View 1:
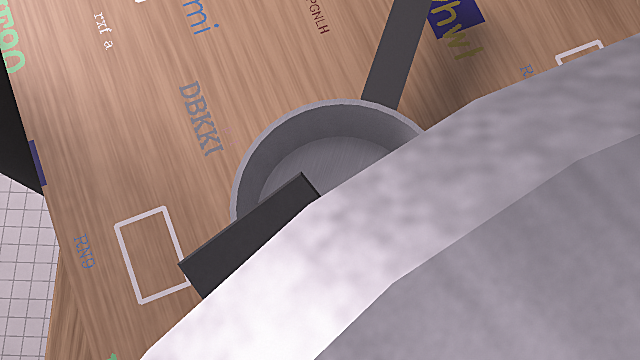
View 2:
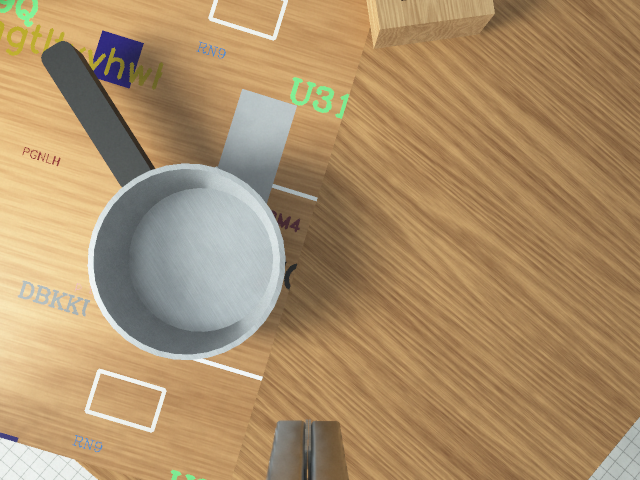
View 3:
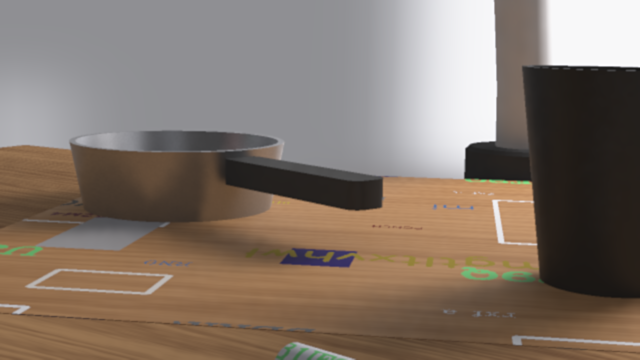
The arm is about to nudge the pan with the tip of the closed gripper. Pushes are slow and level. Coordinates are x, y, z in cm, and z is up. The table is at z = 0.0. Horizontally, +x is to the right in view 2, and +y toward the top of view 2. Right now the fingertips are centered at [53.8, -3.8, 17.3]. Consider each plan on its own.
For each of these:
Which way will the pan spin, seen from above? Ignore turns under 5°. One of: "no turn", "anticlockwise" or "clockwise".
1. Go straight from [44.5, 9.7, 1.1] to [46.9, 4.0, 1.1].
clockwise
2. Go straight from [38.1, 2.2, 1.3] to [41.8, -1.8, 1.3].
anticlockwise
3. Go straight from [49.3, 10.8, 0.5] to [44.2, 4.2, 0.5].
anticlockwise
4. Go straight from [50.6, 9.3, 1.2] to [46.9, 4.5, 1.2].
no turn
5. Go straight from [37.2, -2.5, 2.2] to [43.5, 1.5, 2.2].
no turn
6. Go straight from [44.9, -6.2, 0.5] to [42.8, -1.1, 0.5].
clockwise
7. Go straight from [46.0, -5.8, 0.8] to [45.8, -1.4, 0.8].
no turn
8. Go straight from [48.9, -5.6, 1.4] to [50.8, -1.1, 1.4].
anticlockwise
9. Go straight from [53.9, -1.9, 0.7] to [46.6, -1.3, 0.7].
clockwise
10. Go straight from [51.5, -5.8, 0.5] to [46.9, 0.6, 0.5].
no turn
